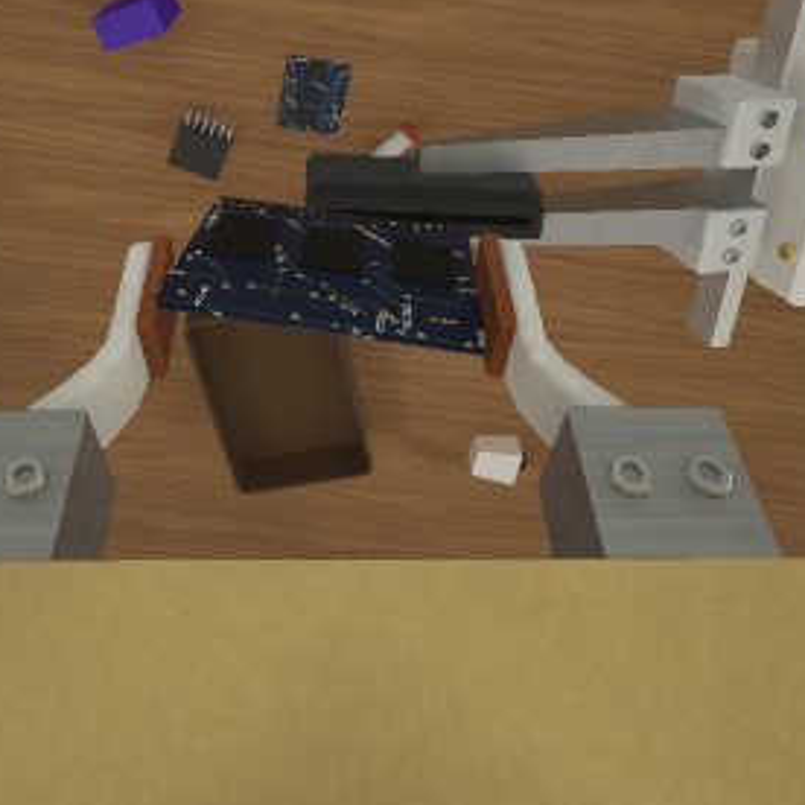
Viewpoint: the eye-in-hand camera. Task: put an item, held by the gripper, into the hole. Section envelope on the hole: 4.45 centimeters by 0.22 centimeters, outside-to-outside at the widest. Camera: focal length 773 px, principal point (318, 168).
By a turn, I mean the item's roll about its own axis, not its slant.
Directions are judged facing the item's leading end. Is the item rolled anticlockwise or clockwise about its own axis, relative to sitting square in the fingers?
anticlockwise
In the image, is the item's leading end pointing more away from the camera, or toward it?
away
